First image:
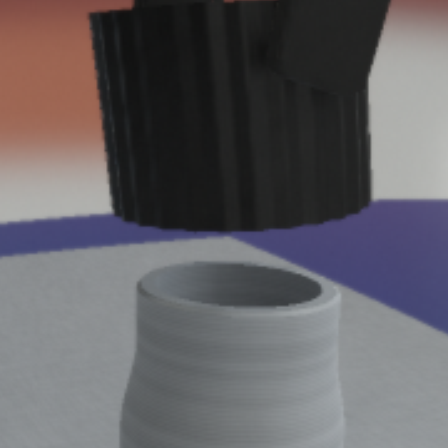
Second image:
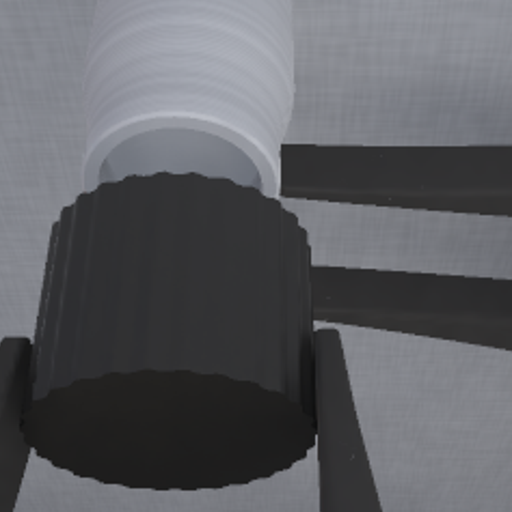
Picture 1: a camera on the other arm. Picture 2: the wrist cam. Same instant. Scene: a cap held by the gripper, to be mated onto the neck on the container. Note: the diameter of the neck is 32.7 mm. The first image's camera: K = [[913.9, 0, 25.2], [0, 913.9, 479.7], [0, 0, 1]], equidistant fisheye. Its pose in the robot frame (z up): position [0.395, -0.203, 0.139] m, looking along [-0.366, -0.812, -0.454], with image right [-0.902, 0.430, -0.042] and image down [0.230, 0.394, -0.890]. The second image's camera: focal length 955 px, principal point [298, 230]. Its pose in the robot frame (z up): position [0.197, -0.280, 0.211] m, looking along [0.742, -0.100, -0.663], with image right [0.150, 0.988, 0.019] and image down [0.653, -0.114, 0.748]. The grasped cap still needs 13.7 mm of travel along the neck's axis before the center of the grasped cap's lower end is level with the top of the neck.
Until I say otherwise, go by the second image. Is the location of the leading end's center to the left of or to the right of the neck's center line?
right
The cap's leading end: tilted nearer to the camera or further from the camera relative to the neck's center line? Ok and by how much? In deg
6° nearer
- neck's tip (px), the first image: [238, 283]
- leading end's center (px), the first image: [241, 199]
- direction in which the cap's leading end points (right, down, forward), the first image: [0.13, 0.87, 0.48]
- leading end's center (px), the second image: [181, 253]
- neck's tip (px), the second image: [180, 188]
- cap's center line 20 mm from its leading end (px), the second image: [175, 368]
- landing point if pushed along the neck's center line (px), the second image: [187, 189]
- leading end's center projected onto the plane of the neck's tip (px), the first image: [239, 285]
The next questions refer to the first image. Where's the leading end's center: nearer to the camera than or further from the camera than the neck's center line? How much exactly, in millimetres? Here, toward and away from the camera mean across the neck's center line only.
1 mm nearer
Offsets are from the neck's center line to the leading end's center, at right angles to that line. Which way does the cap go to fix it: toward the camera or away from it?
Away from the camera, 1 mm.
